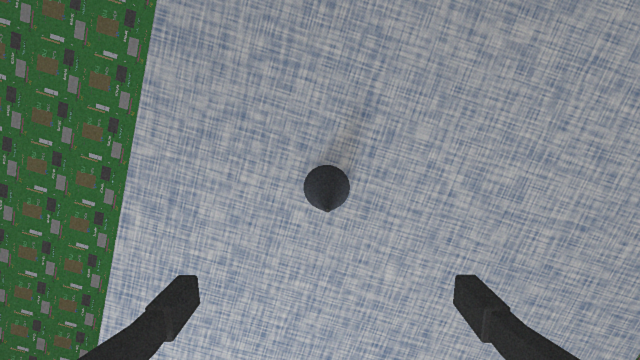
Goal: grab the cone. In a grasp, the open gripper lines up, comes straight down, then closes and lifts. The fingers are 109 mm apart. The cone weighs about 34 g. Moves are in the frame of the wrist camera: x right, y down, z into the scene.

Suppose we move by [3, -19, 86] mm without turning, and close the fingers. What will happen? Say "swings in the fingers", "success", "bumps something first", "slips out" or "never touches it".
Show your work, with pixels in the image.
Open fingertips: [255, 217] and [399, 216]
Their height above the table: 49 mm
Way in: clear.
The fingers overlap it by 4 mm from their tips.
They meet a corner or a slope.
That's too steep for friction to hold.
Answer: slips out
